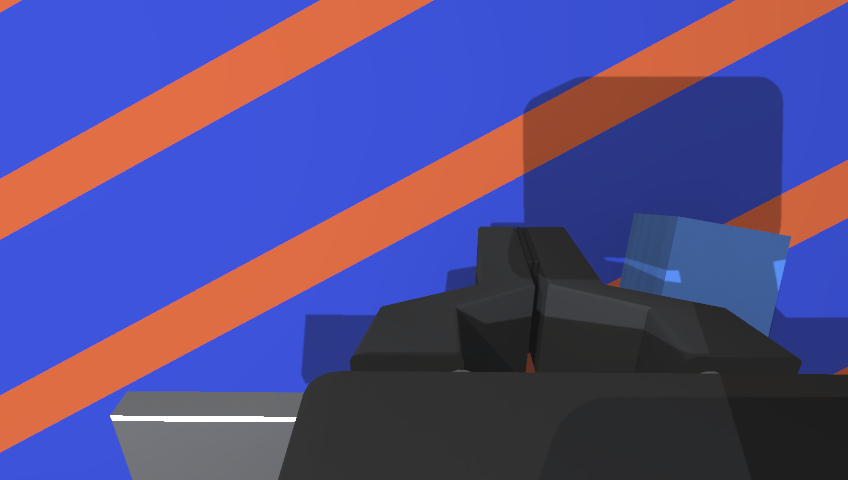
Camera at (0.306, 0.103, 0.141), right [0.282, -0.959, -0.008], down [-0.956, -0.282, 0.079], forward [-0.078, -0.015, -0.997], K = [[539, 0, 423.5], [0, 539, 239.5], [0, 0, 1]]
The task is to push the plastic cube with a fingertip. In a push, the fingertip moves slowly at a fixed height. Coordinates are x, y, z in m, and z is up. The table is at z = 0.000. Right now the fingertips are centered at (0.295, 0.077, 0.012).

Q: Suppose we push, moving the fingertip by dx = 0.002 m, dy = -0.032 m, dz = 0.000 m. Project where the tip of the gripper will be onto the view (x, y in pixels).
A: (648, 299)

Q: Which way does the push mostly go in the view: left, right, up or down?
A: right

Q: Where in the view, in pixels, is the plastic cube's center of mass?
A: (694, 274)

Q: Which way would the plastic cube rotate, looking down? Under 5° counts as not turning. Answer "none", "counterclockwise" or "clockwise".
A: counterclockwise
